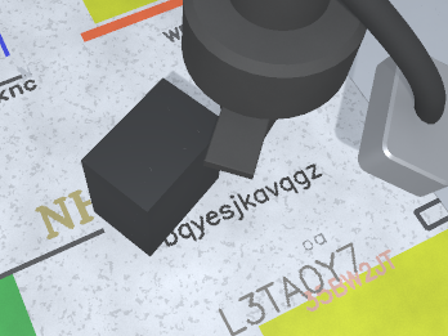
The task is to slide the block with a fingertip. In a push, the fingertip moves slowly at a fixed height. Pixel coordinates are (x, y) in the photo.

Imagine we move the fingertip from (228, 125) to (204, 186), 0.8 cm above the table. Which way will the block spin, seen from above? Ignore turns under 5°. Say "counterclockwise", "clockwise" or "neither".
clockwise
